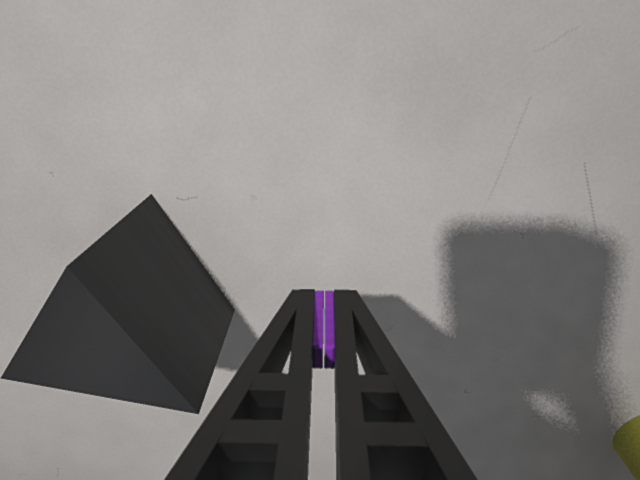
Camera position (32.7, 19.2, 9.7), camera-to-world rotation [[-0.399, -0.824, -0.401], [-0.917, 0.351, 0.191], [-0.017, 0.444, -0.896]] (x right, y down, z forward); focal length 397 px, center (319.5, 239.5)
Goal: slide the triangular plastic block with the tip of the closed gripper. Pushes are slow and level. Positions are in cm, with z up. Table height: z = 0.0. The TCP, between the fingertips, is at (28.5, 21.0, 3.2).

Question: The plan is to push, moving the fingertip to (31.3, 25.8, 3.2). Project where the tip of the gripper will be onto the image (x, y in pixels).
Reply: (39, 271)

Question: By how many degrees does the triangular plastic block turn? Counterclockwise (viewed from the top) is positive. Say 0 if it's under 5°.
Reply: 40

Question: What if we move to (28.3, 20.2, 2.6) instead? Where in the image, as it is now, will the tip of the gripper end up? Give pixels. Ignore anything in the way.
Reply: (365, 277)

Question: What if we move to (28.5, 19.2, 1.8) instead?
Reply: (400, 236)
